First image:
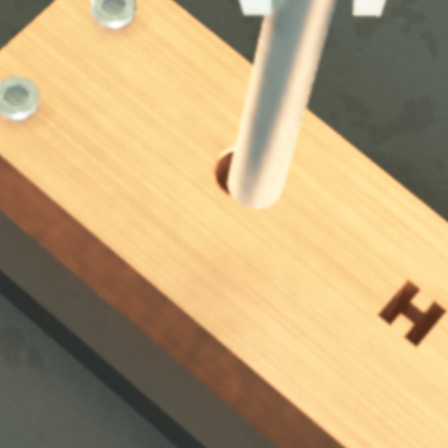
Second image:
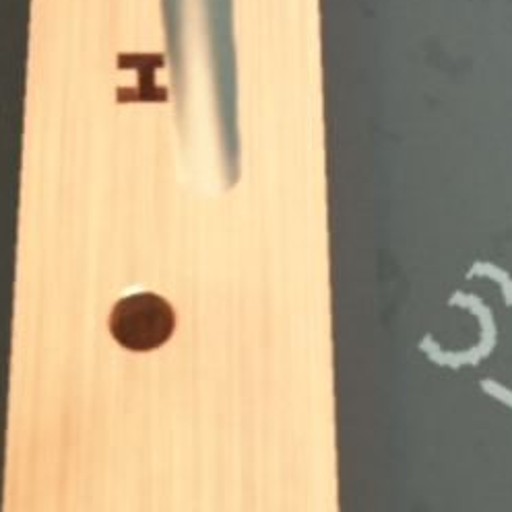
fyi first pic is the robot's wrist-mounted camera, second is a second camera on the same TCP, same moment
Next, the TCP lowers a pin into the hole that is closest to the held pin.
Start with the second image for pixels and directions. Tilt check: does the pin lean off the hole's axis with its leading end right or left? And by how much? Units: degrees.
right, 0.7°
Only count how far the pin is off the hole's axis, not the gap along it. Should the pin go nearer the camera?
Yes
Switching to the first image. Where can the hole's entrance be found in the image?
(241, 172)
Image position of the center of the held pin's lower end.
(254, 186)
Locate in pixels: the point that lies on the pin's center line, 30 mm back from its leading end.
(291, 42)
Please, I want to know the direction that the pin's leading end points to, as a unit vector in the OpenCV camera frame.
[-0.18, 0.50, 0.85]
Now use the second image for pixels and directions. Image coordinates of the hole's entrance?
(141, 319)
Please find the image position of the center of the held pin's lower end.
(210, 171)
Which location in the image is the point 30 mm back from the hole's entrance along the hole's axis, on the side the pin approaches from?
(120, 130)
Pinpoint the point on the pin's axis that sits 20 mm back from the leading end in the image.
(199, 30)
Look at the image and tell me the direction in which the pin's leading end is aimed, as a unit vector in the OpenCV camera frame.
[0.00, 0.60, 0.80]
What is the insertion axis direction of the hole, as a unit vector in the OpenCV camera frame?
[-0.01, 0.61, 0.79]
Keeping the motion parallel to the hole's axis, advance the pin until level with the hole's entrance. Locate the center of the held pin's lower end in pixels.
(215, 261)
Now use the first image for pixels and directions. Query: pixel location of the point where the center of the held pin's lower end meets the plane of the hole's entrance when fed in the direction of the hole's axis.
(241, 242)
